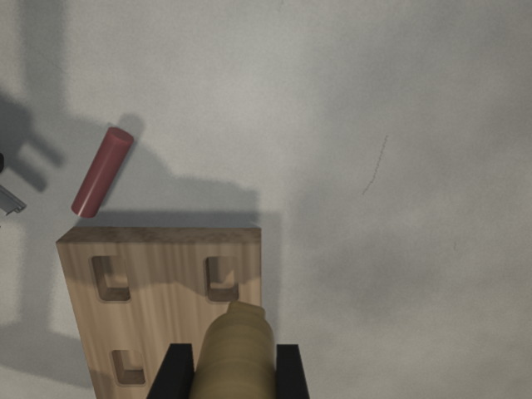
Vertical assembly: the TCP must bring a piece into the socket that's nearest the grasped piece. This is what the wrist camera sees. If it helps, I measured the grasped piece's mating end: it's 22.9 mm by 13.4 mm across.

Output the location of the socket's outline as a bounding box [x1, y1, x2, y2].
[204, 258, 238, 303]

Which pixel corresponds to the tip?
(240, 328)

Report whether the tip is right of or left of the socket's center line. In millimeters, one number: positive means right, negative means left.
9.8

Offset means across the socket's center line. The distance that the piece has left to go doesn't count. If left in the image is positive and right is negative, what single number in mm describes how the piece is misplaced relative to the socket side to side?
-9.8 mm

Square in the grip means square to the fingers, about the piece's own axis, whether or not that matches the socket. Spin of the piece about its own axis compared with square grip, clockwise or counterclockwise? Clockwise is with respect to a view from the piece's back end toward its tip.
clockwise

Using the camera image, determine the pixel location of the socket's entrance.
(222, 281)

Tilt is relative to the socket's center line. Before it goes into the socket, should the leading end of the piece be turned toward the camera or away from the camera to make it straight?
toward

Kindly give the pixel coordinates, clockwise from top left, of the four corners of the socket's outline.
(204, 258), (237, 258), (238, 303), (207, 302)

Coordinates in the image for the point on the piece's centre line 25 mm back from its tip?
(234, 383)

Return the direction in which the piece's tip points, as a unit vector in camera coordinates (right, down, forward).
[0.00, -0.29, 0.96]

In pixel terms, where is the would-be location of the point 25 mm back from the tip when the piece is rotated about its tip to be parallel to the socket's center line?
(234, 390)

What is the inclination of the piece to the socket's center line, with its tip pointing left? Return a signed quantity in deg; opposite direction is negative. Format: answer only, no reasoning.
-1

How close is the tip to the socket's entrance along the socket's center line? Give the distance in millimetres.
25.3 mm

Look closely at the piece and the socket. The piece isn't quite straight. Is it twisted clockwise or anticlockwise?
clockwise
